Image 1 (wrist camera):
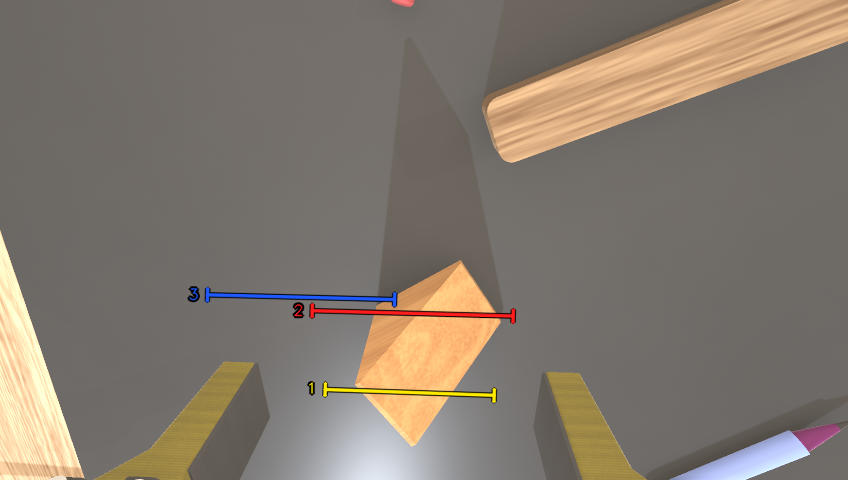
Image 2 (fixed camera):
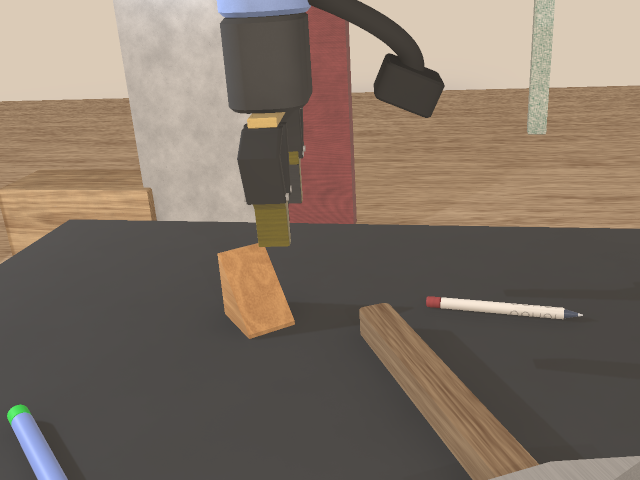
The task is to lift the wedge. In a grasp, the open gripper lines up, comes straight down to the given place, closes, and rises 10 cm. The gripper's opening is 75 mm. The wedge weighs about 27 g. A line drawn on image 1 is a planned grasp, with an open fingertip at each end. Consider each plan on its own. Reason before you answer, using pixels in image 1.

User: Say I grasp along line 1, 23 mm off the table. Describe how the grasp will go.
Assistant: Open fingertips: [325, 389] and [494, 395]
Way in: clear.
The fingers overlap it by 26 mm from their tips.
They meet a corner or a slope.
That's too steep for friction to hold.
Answer: It slips out as the fingers close.

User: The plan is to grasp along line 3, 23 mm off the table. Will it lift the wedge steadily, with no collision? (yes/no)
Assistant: Open fingertips: [207, 294] and [394, 299]
Way in: a finger hits the wedge at [398, 336].
Answer: no
